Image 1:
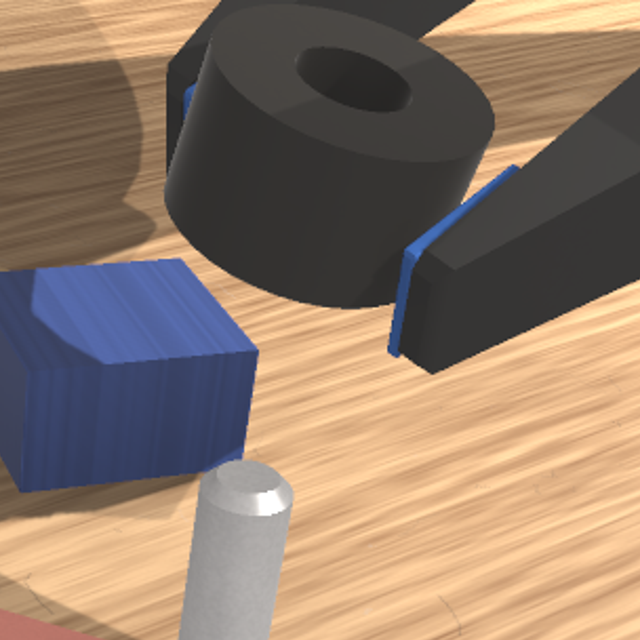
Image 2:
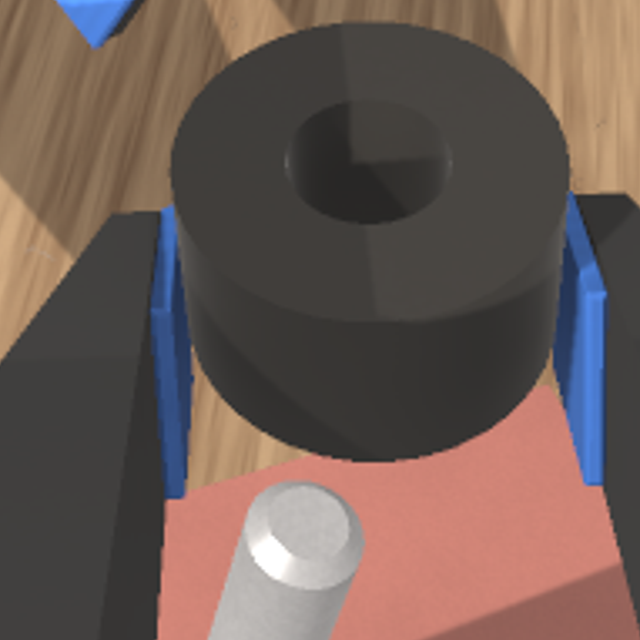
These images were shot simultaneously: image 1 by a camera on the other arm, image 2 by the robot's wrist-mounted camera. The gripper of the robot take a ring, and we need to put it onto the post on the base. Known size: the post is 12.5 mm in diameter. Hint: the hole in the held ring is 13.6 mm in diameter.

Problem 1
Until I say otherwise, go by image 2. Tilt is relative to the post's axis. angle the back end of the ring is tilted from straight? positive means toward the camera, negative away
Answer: +5°

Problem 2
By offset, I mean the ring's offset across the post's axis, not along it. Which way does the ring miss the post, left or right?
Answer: left

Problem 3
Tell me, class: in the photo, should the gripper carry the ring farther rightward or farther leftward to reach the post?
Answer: It should carry it farther rightward.

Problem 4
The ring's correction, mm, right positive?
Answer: 1.3 mm

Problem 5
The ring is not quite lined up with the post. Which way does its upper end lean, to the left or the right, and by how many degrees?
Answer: To the left, 12°
